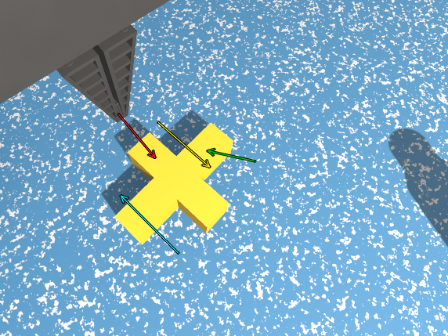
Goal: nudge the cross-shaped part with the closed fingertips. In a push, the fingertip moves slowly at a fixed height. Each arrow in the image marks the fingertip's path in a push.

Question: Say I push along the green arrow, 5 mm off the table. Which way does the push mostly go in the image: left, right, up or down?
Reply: left

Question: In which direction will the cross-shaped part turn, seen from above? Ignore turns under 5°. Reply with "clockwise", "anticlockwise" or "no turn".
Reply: anticlockwise
